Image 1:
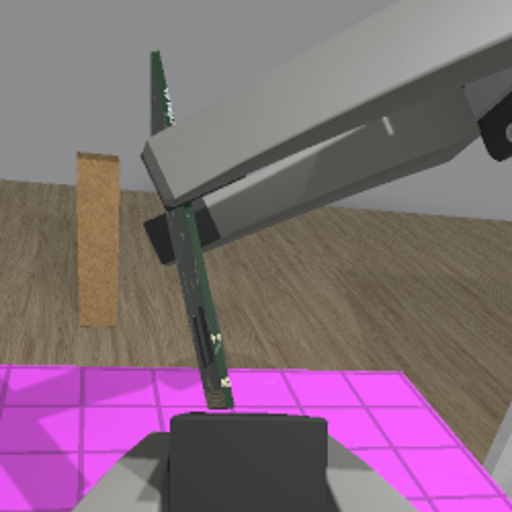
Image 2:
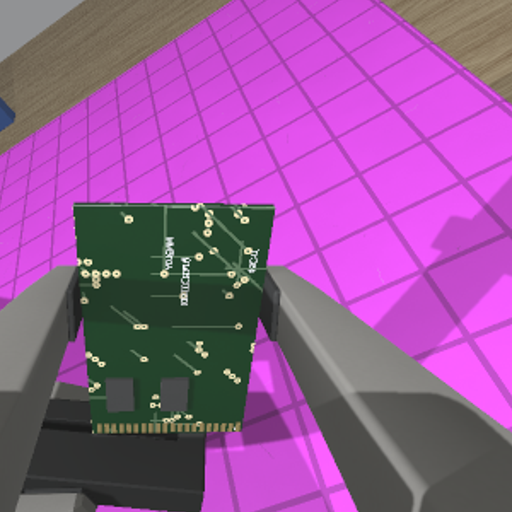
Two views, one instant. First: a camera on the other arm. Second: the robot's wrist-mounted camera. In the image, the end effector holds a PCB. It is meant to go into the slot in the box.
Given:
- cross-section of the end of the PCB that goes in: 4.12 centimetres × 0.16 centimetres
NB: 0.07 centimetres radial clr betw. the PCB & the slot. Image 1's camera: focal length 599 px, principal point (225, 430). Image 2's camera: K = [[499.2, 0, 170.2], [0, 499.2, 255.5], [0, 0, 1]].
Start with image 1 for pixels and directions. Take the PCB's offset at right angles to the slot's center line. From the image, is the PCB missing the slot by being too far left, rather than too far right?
Yes

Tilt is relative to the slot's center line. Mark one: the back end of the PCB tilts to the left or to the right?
left

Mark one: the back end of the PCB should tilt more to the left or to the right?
right

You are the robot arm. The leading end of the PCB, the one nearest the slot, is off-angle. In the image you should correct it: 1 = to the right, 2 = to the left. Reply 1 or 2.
2

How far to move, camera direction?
18.3 mm toward the camera.

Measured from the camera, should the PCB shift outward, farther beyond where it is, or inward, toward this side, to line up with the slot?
Inward

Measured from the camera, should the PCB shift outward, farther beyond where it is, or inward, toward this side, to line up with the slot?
Inward
